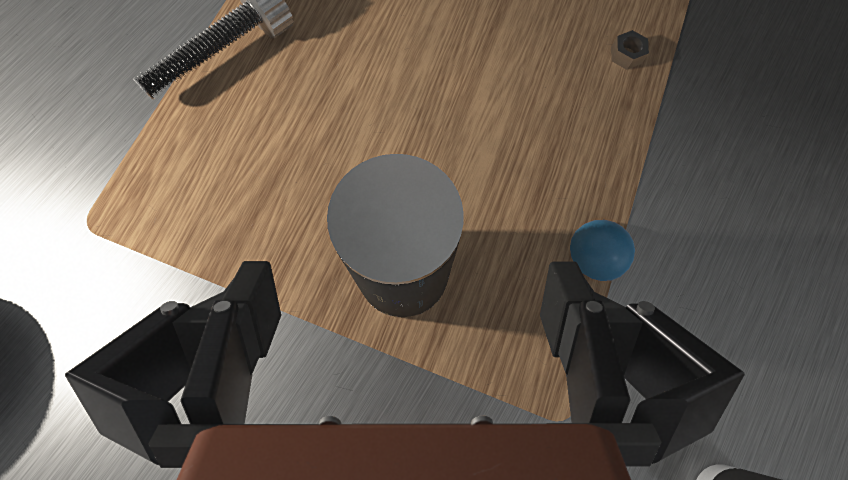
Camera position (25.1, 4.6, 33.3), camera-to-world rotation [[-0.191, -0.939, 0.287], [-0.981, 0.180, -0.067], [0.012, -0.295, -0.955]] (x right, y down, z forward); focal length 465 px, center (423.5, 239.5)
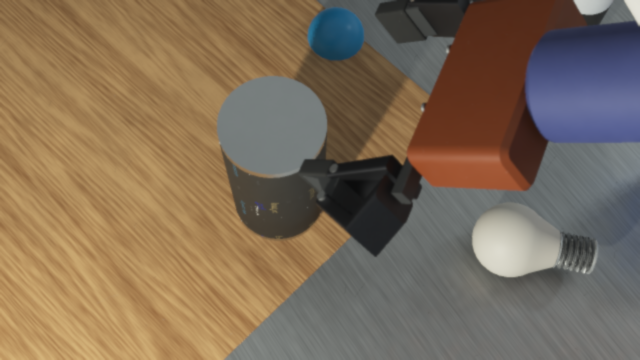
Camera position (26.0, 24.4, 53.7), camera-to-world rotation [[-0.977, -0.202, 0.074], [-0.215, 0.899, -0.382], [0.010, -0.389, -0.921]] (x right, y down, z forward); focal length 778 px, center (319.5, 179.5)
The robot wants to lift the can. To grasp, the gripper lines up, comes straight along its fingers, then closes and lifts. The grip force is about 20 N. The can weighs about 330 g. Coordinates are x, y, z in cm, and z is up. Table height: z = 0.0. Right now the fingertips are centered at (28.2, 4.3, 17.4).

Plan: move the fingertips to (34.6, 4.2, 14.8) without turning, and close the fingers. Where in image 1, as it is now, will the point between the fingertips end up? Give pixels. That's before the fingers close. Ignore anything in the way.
(386, 157)

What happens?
The fingers miss it, and close on air.

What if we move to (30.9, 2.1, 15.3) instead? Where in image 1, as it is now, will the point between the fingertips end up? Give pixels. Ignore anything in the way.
(450, 226)

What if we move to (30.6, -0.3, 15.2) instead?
(508, 223)
